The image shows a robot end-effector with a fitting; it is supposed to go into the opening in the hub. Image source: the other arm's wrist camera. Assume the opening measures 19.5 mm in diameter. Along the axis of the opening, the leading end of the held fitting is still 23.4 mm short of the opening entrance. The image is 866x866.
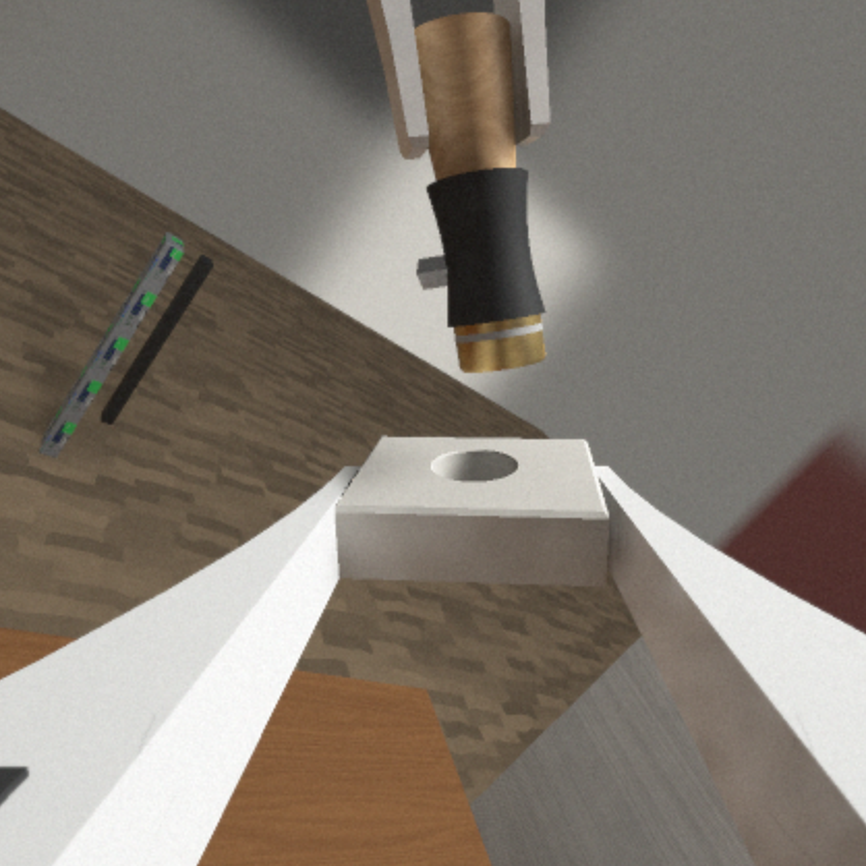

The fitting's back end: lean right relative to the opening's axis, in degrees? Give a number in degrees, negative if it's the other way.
-8
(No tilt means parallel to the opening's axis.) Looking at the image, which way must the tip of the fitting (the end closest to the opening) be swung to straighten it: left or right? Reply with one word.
left
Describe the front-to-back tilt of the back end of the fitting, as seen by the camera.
Leaning away from the camera
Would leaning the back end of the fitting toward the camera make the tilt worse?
No
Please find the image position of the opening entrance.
(474, 464)
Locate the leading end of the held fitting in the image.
(502, 365)
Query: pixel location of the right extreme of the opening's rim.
(516, 464)
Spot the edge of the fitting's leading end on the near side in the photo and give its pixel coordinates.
(503, 370)
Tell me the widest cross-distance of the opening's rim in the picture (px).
84 px
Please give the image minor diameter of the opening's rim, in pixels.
31 px
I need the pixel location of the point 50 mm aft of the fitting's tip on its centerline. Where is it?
(468, 122)
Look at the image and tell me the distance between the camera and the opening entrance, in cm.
14.2 cm
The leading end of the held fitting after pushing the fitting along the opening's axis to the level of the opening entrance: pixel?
(502, 464)
